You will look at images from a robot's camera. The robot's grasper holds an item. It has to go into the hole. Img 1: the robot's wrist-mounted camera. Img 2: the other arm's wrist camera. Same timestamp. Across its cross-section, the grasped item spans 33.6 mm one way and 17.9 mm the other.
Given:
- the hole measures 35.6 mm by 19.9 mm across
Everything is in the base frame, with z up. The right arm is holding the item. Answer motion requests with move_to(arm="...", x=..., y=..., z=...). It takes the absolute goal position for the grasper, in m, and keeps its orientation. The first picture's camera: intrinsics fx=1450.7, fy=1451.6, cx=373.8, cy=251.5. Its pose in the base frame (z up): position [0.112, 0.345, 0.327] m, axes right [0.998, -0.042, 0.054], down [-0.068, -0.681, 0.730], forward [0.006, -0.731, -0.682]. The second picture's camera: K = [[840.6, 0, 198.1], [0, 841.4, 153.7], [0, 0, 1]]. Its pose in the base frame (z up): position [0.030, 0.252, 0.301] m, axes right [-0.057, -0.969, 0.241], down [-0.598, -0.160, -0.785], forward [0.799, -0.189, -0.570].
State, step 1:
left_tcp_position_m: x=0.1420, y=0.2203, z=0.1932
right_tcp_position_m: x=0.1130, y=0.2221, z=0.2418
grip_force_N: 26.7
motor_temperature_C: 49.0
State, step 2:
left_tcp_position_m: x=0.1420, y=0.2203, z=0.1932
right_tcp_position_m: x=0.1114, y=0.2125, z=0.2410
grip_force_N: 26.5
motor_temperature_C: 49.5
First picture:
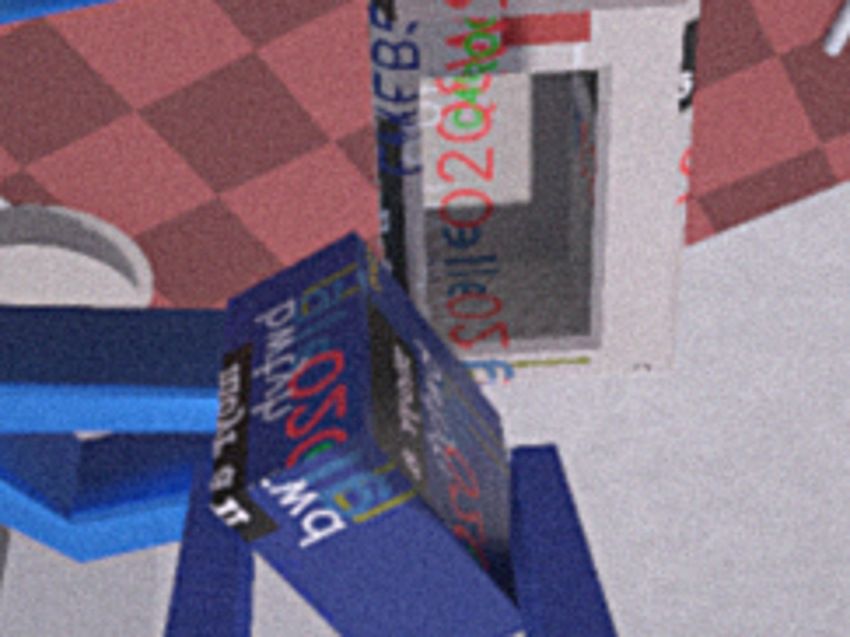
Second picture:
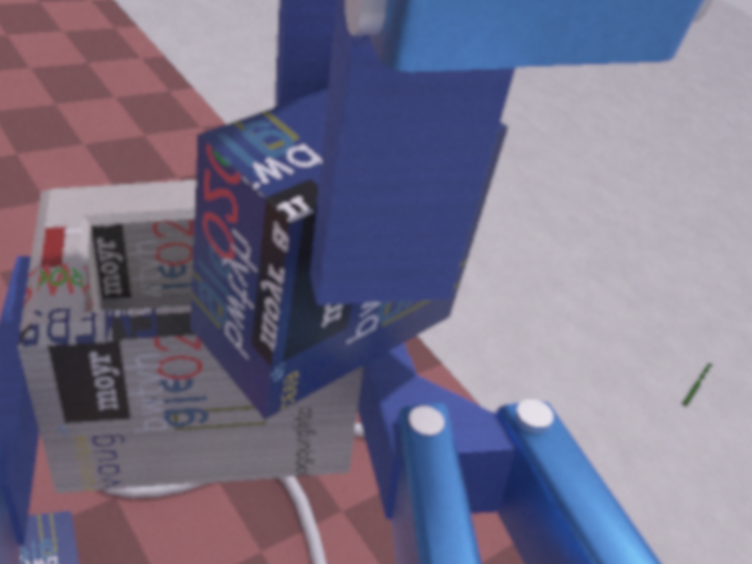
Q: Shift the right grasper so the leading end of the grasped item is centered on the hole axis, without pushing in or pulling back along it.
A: move_to(arm="right", x=0.1290, y=0.2291, z=0.2364)
